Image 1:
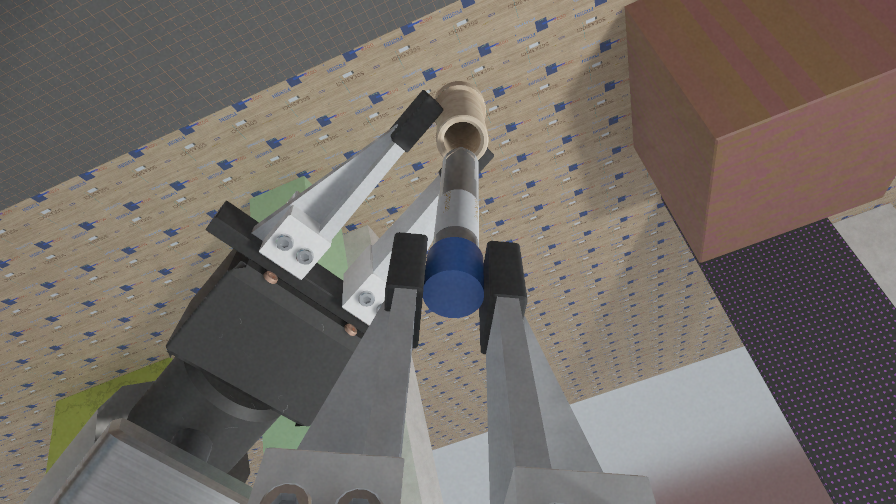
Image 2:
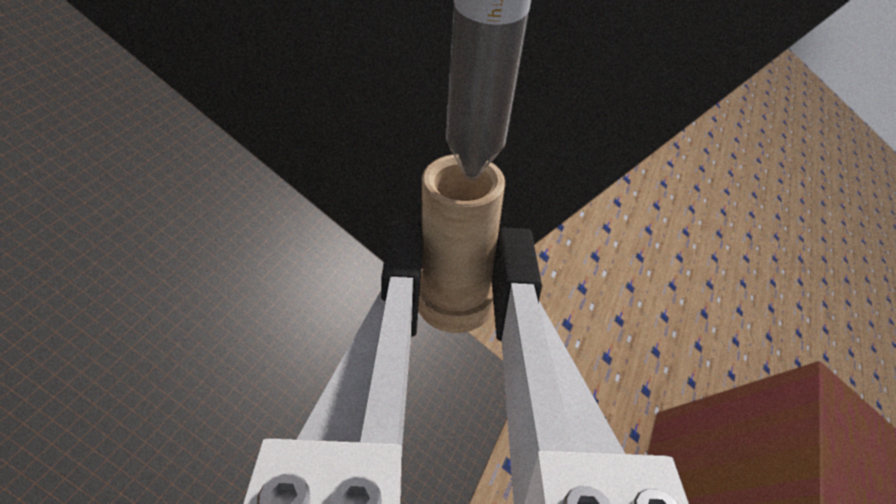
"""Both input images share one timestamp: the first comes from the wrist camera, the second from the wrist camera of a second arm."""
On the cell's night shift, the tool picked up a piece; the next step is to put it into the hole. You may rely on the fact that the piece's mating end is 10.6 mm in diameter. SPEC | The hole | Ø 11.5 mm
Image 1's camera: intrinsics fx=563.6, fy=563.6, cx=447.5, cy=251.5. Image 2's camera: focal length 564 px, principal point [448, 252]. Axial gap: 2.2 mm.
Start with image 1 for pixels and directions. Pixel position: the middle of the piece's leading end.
[461, 150]

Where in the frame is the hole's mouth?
[462, 141]

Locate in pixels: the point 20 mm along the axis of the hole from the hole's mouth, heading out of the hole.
[464, 164]

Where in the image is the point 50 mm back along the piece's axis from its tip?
[456, 241]

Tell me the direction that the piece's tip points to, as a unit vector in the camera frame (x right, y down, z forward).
[0.04, -0.57, 0.82]

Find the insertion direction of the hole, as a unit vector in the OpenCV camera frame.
[-0.01, -0.49, 0.87]

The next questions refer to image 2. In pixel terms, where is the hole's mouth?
[463, 178]

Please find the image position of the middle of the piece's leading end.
[471, 176]

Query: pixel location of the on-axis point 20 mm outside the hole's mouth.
[469, 85]

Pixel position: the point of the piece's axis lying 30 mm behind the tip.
[488, 31]

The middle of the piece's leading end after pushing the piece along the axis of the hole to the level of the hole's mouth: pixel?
[470, 184]

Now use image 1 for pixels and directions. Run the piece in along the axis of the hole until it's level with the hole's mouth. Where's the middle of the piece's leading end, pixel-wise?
[460, 148]

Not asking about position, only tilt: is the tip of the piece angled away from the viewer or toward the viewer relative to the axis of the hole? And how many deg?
Toward, 5.1 degrees

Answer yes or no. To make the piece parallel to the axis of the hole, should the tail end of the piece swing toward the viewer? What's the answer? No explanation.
Yes

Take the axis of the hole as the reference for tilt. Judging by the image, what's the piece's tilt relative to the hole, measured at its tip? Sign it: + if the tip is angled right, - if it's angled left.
3.8°

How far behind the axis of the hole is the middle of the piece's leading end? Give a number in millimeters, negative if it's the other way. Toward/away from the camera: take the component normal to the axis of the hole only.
2.3

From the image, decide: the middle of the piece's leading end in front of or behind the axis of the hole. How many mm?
Behind, 2.3 mm

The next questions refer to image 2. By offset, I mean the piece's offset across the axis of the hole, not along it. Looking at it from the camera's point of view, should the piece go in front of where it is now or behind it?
behind
